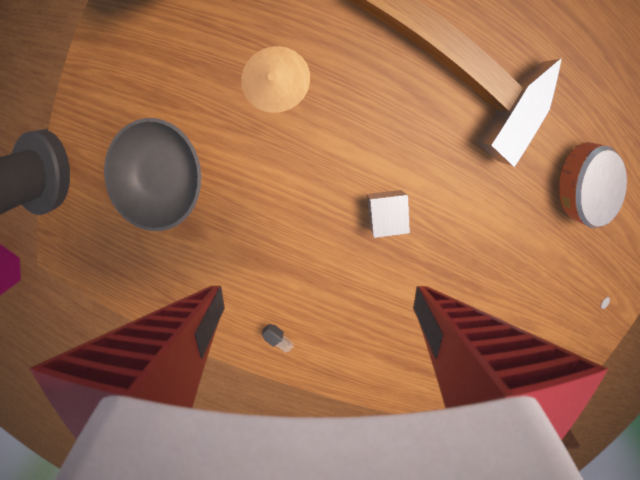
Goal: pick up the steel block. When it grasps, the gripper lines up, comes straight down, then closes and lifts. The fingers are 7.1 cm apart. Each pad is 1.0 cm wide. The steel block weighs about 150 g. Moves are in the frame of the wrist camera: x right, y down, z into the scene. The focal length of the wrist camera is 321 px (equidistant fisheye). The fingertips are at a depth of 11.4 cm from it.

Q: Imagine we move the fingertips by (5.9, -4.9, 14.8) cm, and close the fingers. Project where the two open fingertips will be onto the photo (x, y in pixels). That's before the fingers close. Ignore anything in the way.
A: (347, 206) and (430, 207)

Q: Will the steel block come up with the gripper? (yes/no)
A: yes

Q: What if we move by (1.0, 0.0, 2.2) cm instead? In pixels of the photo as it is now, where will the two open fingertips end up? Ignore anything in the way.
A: (259, 288) and (420, 288)

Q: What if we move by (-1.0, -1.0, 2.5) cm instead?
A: (216, 264) and (376, 265)
